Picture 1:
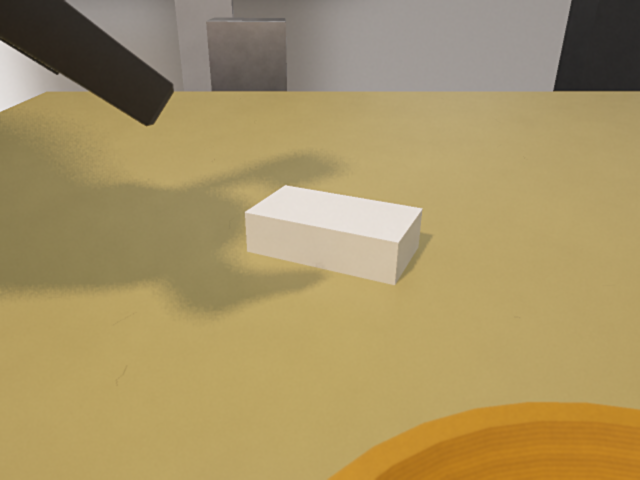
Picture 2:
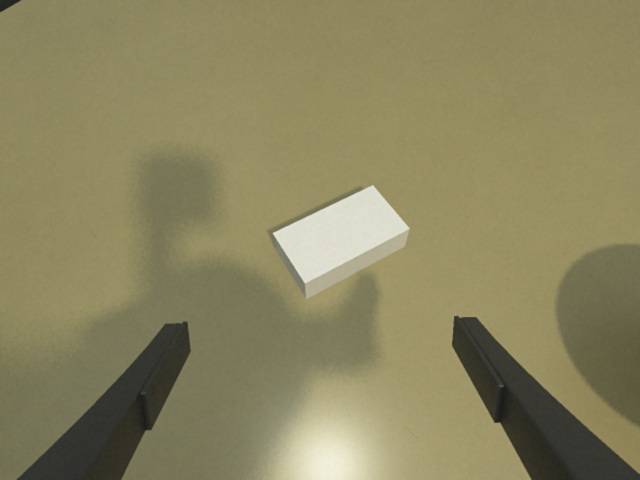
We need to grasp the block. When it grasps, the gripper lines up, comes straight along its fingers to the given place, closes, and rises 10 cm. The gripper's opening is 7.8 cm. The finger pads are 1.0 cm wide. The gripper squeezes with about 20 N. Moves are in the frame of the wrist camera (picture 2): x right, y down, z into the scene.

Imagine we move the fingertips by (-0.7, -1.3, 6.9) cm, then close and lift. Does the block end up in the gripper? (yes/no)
no

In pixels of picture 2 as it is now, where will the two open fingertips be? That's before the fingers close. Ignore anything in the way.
(217, 275) and (391, 272)

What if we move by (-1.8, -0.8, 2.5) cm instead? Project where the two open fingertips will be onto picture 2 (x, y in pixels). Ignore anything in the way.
(158, 299) and (381, 294)

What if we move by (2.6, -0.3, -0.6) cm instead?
(276, 330) and (551, 324)
